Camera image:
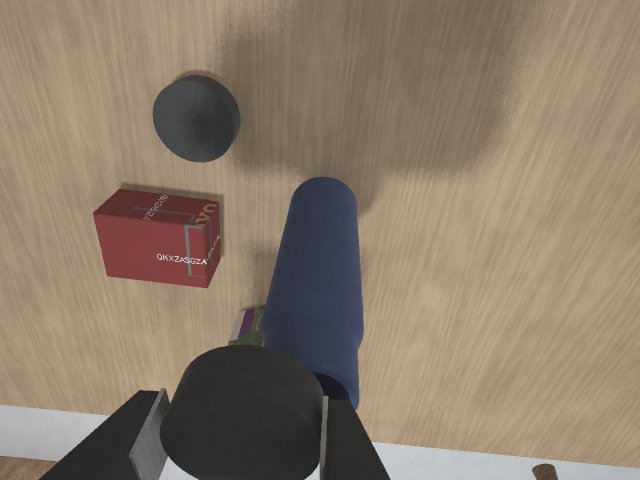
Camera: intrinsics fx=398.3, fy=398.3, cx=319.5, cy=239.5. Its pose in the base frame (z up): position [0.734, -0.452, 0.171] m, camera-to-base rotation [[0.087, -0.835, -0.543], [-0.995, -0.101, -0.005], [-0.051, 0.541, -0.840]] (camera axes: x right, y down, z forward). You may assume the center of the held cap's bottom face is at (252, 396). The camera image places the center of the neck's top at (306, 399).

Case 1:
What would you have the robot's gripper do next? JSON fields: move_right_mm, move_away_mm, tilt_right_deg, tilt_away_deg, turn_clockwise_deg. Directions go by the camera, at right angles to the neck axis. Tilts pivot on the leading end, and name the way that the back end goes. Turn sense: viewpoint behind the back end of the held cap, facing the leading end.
{"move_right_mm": 13.0, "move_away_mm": 9.2, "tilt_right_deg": 1, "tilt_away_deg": 3, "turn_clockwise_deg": 0}
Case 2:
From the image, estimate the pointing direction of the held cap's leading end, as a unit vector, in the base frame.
[-0.05, -0.01, -1.00]
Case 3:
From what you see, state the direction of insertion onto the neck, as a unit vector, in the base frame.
[0.00, 0.00, -1.00]
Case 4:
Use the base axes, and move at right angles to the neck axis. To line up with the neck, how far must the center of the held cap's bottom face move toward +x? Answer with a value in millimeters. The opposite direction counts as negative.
-9.9
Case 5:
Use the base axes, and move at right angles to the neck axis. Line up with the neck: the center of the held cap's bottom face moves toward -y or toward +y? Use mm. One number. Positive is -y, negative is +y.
12.4
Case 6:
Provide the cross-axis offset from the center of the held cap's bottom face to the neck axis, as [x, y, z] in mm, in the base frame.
[-9.9, -12.4, 0.0]
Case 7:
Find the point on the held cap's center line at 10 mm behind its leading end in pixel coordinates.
(243, 436)
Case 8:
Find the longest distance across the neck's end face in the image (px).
102 px
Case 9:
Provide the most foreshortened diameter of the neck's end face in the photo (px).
64 px
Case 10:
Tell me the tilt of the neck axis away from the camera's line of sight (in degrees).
54.8°
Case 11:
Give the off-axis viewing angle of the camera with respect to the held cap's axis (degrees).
52.6°
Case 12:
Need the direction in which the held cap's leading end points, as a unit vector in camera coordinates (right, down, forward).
[0.05, -0.50, 0.87]
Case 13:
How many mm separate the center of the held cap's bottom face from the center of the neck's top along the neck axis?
7.6 mm
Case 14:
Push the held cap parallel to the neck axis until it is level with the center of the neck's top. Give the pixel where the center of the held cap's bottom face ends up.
(258, 369)
